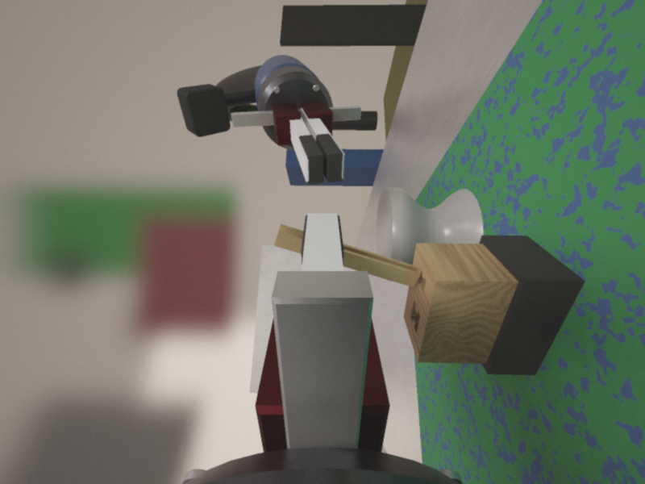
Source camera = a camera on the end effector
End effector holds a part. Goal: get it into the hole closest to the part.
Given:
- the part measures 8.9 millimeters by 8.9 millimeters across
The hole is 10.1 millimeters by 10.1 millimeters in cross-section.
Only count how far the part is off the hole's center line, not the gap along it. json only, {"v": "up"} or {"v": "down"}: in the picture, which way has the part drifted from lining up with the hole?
{"v": "up"}
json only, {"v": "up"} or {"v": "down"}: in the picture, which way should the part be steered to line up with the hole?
{"v": "down"}
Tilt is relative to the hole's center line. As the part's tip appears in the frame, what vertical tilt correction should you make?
Tip tilted up
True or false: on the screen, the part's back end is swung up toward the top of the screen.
True
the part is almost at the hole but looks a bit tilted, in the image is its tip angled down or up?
its tip is angled down.
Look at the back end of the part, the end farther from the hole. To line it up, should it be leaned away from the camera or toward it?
Away
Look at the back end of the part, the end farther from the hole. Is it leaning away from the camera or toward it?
Toward it
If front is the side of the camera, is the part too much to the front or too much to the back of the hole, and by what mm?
Too much to the back, 2.9 mm.
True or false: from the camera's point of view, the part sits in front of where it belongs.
False
